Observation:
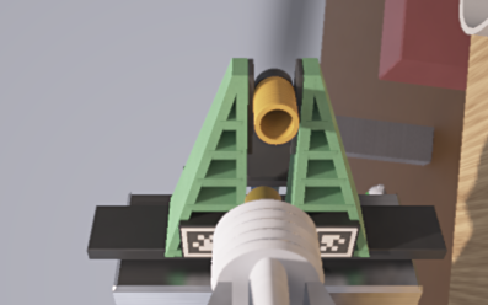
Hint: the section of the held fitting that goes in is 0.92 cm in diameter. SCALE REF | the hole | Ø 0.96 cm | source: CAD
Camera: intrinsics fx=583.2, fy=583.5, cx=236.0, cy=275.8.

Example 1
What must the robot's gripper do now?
Move the held fitting 5 mm right and 4 mm toward the camera. Then slide it straight in.
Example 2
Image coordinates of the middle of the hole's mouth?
(276, 124)
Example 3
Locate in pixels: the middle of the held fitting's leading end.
(263, 200)
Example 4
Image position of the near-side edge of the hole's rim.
(275, 109)
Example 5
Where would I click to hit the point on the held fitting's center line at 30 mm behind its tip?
(267, 285)
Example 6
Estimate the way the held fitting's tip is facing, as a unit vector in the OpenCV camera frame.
[0.00, -0.69, 0.72]
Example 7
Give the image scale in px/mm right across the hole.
3.6
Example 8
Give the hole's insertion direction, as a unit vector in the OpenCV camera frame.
[0.00, -0.69, 0.72]
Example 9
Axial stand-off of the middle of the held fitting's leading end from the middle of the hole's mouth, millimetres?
29 mm
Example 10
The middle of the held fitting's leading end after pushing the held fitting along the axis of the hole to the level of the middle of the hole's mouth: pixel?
(259, 139)
